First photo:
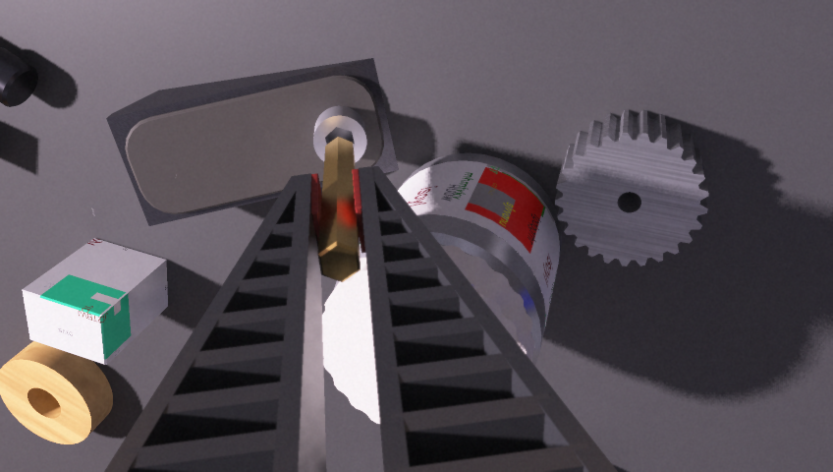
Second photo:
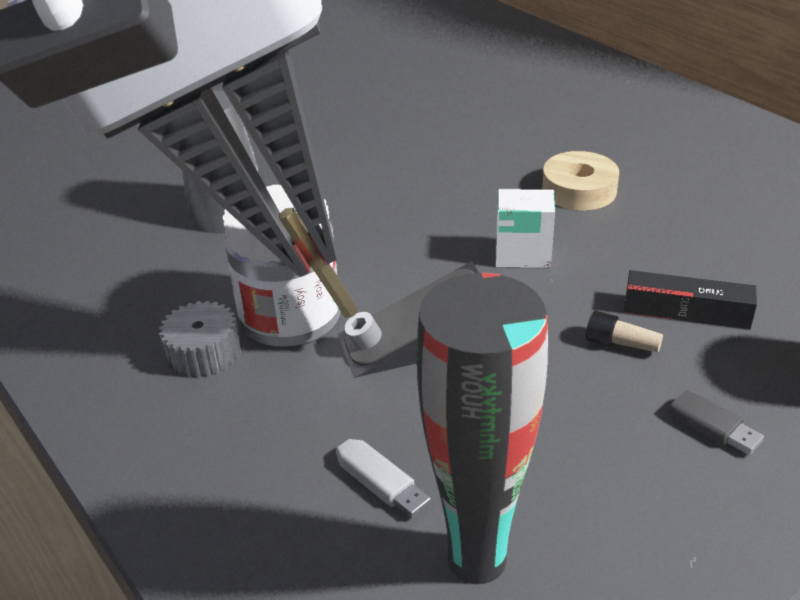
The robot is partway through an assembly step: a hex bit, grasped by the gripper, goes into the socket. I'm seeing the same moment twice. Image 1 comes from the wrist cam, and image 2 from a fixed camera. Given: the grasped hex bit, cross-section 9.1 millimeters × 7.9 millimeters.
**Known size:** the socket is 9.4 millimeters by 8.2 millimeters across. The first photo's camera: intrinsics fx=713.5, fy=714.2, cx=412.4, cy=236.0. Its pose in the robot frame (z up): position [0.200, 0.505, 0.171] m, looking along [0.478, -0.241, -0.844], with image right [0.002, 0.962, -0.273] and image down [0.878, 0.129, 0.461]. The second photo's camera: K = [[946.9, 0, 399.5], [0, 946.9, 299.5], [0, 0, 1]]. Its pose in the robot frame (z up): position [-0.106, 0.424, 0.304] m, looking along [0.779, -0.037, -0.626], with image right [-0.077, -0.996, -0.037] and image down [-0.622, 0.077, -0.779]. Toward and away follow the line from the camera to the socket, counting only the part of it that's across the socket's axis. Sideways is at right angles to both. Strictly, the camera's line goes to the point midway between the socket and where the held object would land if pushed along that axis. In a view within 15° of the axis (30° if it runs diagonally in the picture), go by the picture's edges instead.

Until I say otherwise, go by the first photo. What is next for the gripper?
Roll the hex bit 6° counterclockwise, as seen from its back end. Then slide it straight in.
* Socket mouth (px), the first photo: x=340, y=141
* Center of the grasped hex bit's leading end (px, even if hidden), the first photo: x=340, y=151
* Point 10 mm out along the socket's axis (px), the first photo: x=340, y=151
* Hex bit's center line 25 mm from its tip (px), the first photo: x=339, y=180
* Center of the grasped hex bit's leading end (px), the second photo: x=351, y=312
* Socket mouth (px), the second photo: x=358, y=323
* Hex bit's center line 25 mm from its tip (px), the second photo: x=330, y=280
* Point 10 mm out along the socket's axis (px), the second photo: x=350, y=311
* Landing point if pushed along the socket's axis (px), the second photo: x=358, y=323
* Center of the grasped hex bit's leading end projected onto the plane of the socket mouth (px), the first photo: x=340, y=142
